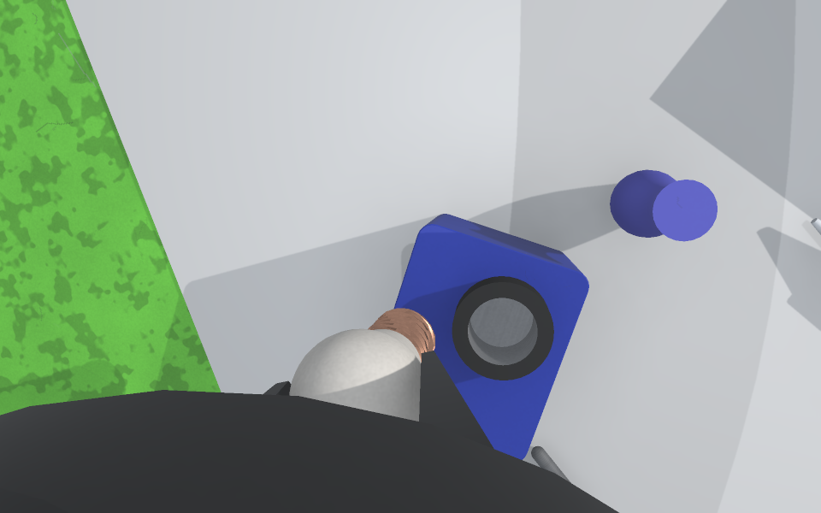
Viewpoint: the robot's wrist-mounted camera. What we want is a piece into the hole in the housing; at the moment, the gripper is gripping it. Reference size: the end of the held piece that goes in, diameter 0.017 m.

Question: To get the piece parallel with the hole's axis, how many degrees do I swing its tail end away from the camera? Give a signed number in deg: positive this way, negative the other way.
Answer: -7

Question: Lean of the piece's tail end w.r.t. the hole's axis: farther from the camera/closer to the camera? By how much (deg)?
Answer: Farther, 7 deg

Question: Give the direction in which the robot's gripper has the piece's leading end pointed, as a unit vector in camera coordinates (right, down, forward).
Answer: [0.24, -0.23, 0.94]

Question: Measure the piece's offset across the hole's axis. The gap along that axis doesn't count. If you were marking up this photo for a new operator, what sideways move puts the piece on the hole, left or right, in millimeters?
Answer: Right, 24.0 mm

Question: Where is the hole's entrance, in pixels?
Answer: [502, 331]

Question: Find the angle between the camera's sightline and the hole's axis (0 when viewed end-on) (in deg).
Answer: 15 deg

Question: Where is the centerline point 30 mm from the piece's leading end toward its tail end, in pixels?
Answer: [368, 388]

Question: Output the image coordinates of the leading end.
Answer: [404, 337]

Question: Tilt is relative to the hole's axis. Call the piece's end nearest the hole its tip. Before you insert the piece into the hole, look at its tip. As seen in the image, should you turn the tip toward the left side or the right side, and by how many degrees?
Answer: The left side, 5 degrees

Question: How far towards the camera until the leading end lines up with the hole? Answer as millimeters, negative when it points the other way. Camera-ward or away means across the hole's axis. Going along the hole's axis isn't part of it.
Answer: +6.9

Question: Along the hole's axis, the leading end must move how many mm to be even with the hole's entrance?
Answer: Hard to tell when looking along the axis: about 1 to 18 mm. A side view would help.

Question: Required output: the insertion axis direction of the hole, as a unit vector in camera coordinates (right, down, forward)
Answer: [0.13, -0.13, 0.98]
